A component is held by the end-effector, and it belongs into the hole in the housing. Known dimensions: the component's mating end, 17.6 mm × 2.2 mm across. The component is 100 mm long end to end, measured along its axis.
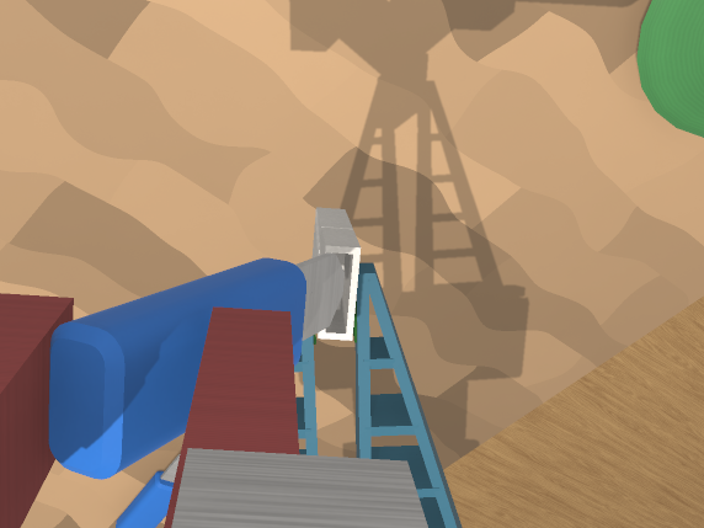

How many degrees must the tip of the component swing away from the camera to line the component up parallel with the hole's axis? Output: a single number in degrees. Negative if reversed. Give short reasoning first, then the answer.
Tip at (341, 283)
50 mm back along its center line: (241, 329)
If it were straight, that would be at (361, 353)
The difference has a component of 44.1 px toward the camera
At about 4.93 px/mm, that's 44.1 / 4.93 = 8.9 mm
Its tail end leans asin(8.9 / 50) = 10° that way, so its tip points away from the camera
Final answer: -10
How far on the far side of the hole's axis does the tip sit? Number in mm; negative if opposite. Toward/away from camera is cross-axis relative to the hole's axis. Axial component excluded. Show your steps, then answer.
Tip at (341, 283), hole at (339, 293)
Gap along the axis ≈ 3.3 mm
Pushed straight in, it lands at (340, 280)
Its miss has a component of 12.8 px toward the camera
Scale that way ≈ 3.88 px/mm
Offset = 12.8 / 3.88 = 3.3 mm
Final answer: -3.3
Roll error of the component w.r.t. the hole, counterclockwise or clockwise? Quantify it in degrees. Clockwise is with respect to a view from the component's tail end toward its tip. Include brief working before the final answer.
Across its tip, its midline runs from (340, 294) to (342, 272)
Matched to the hole, that would run from (340, 294) to (342, 272)
So it's rolled about 0°
Final answer: 0 degrees
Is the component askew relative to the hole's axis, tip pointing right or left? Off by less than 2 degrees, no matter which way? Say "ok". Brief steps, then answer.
Tip at (341, 283)
50 mm back along its center line: (241, 329)
If it were straight, that would be at (361, 353)
The difference has a component of 110.0 px left
At about 5.19 px/mm, that's 110.0 / 5.19 = 21.2 mm
Its tail end leans asin(21.2 / 50) = 25° that way, so its tip points right
Final answer: Right
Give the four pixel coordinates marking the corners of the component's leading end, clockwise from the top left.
(340, 272), (344, 273), (342, 294), (338, 294)
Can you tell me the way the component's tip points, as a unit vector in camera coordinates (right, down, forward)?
[0.45, -0.16, 0.88]
